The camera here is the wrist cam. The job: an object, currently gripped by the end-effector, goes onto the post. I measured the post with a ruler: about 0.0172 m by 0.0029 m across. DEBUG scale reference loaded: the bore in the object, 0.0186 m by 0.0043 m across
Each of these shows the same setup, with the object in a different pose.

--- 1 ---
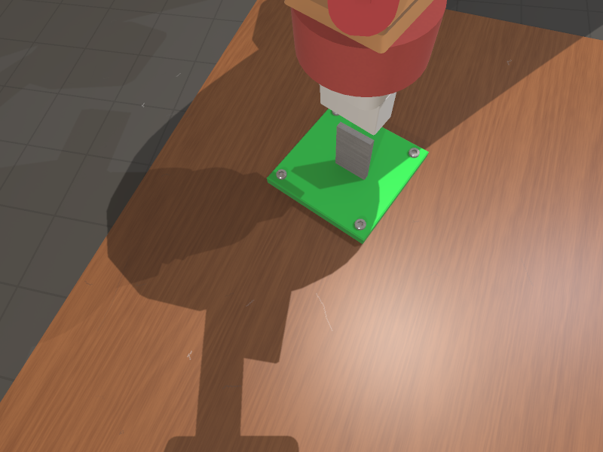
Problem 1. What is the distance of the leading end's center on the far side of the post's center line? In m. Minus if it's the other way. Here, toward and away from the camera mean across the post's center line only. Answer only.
-0.002
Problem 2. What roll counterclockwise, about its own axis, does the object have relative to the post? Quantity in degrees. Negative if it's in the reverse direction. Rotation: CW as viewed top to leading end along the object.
-2

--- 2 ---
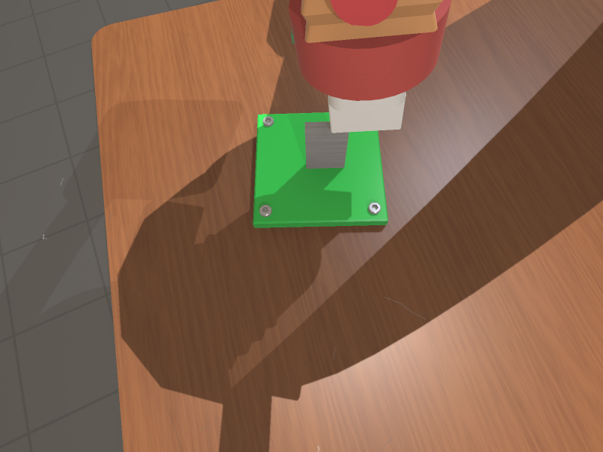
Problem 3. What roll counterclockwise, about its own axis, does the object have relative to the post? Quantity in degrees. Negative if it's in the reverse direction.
-3

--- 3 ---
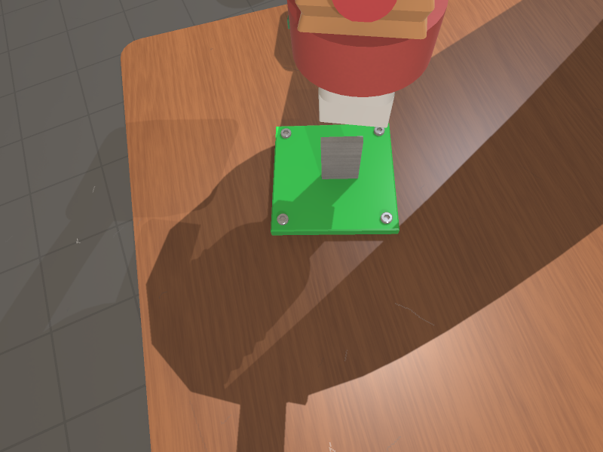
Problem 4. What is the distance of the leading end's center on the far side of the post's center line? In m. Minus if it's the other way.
+0.004
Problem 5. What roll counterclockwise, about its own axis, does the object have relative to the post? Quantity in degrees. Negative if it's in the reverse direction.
-9

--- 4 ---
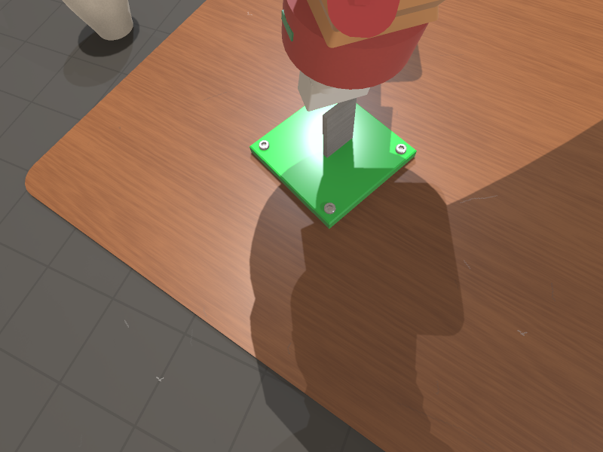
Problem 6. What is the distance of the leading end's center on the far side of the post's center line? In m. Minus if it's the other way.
-0.003
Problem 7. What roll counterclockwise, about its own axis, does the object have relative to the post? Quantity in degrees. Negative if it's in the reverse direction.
-20

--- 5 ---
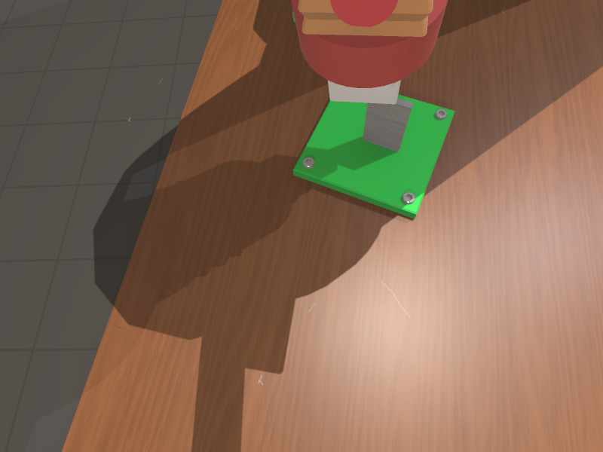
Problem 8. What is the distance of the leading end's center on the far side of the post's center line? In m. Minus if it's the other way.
+0.001
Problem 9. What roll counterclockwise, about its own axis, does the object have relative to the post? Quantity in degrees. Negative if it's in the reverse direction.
+15
